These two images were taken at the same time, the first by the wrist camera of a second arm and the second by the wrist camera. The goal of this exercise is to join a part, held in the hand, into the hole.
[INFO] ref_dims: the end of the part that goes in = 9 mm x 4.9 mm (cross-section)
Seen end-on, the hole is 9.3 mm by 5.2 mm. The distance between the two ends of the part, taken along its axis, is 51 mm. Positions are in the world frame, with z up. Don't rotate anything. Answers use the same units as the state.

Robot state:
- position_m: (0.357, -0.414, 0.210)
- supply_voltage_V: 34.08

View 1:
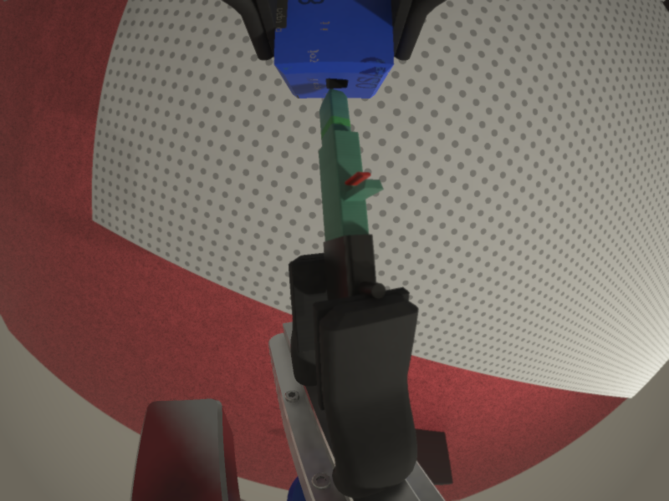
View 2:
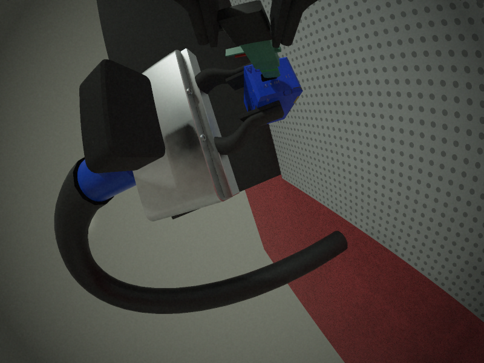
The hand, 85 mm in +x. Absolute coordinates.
(0.442, -0.414, 0.210)
